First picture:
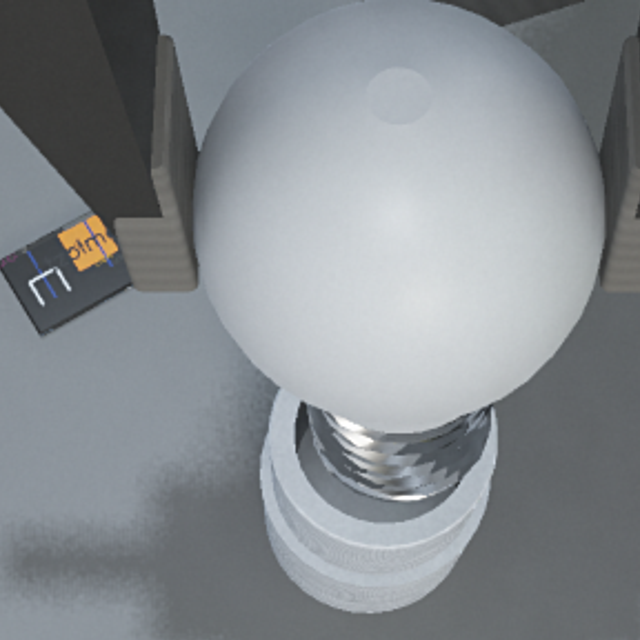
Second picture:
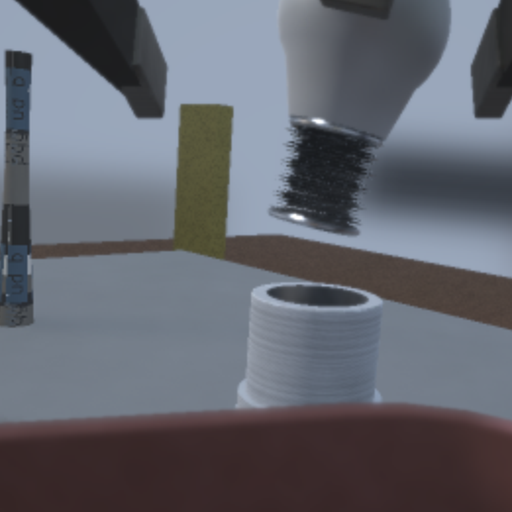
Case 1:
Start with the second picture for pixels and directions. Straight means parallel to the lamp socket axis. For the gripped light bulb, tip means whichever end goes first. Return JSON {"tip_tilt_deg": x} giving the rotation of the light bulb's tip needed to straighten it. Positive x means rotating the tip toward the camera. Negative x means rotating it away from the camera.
{"tip_tilt_deg": -2}

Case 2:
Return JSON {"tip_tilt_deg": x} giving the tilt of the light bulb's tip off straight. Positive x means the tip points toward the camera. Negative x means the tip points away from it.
{"tip_tilt_deg": 2}

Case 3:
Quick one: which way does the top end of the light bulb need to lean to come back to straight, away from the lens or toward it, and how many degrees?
Toward the lens, 2°

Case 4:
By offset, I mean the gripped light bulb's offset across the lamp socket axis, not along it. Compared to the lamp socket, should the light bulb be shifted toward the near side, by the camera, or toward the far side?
Toward the far side, 1 mm.

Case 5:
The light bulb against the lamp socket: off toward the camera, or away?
toward the camera

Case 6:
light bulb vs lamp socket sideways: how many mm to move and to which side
3 mm, right

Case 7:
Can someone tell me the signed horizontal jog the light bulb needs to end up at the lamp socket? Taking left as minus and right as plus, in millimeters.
+3 mm

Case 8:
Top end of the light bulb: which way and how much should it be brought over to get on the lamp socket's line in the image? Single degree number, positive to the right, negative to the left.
-10°

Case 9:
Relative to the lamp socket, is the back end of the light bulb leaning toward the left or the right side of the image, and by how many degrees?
Toward the right side, 10 degrees

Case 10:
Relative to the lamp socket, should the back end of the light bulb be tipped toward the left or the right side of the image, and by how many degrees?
Toward the left side, 10 degrees
